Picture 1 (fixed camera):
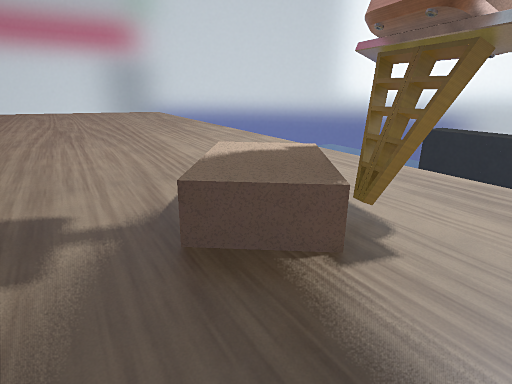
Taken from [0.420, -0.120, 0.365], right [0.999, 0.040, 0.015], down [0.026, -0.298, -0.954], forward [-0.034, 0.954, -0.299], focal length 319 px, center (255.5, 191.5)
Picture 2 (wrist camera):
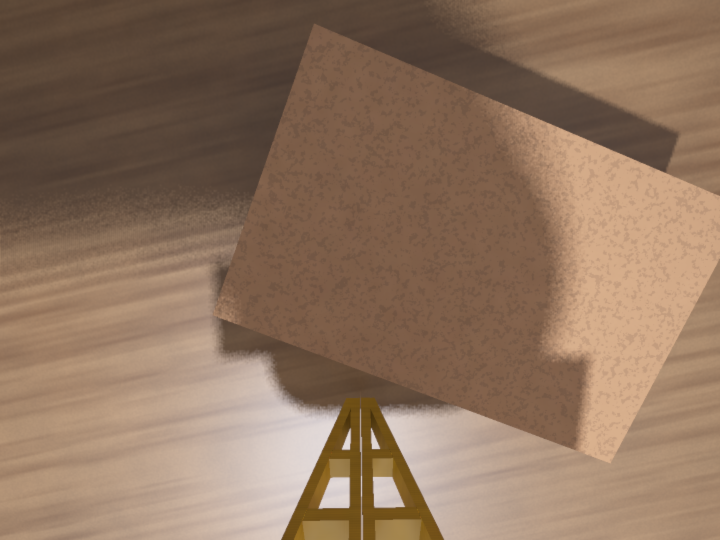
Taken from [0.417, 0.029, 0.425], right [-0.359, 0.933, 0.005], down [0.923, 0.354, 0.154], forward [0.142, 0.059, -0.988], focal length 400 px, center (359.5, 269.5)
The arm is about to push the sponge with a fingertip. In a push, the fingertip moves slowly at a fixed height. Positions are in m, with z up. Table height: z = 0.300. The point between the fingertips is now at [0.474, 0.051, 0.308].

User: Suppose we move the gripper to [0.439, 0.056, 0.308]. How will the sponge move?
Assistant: It slides along with almost no turn.

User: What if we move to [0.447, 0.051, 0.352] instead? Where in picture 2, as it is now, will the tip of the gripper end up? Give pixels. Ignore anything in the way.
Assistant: [412, 395]

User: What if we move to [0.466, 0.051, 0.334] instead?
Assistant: [372, 431]

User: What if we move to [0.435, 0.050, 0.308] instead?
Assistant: [404, 289]

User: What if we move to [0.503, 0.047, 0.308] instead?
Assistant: [316, 478]

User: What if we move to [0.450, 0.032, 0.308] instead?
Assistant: [327, 315]
